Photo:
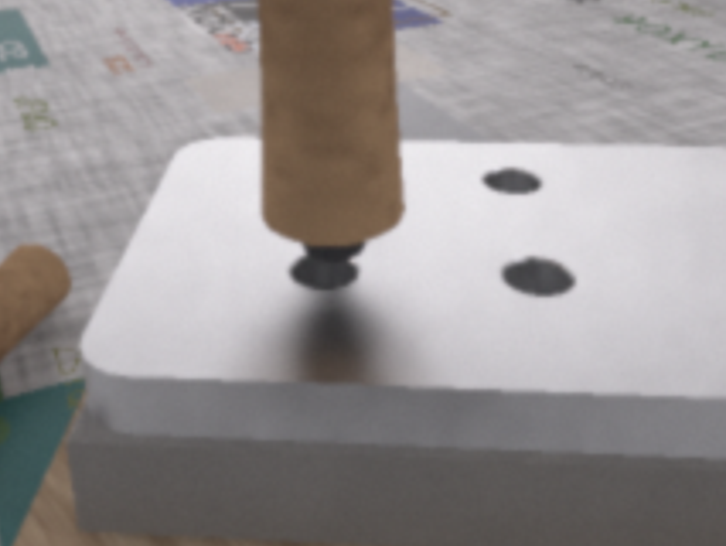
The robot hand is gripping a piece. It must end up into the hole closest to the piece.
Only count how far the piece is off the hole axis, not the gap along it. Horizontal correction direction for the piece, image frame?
left
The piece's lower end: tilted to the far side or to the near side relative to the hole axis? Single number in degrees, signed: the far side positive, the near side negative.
+0.7
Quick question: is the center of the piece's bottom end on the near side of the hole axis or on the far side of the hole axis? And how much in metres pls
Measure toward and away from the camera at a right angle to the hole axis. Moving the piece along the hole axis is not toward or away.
0.0005 m to the near side
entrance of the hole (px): [324, 270]
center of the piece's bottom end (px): [334, 246]
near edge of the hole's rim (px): [324, 288]
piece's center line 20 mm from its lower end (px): [328, 96]
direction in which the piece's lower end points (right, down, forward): [0.04, 0.93, 0.37]
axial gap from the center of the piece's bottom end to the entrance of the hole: 0.0037 m
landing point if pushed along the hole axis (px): [334, 271]
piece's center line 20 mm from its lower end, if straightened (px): [332, 95]
